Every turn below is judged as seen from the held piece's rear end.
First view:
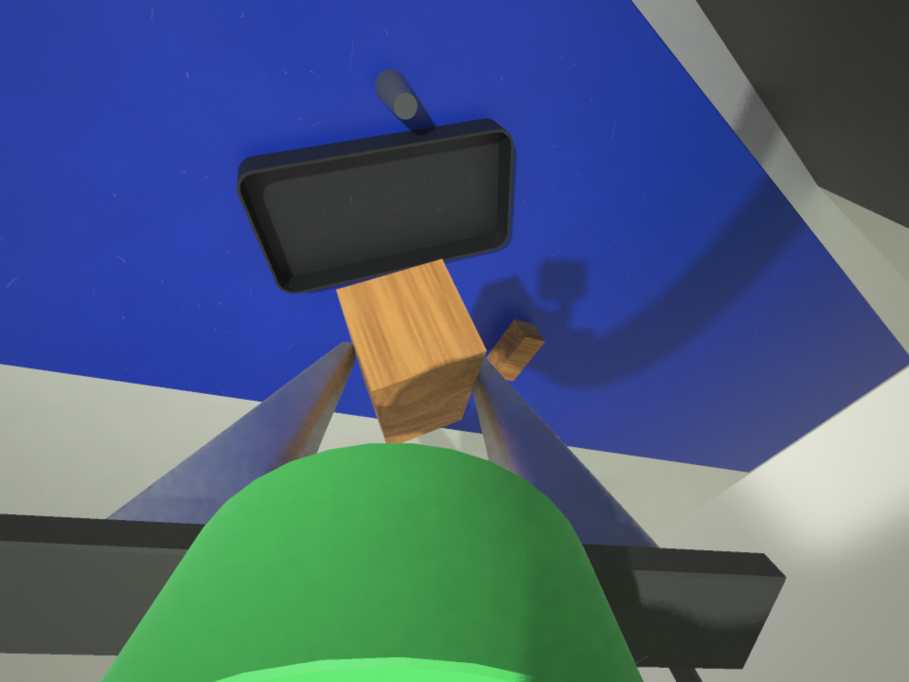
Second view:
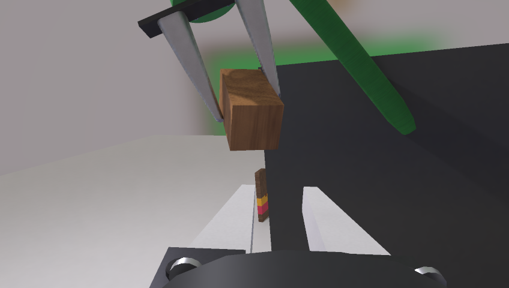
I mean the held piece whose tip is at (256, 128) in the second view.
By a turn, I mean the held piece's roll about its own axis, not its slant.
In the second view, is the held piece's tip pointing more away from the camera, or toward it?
toward
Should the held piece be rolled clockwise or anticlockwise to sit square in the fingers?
clockwise
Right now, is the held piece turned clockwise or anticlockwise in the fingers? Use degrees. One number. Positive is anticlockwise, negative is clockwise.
25
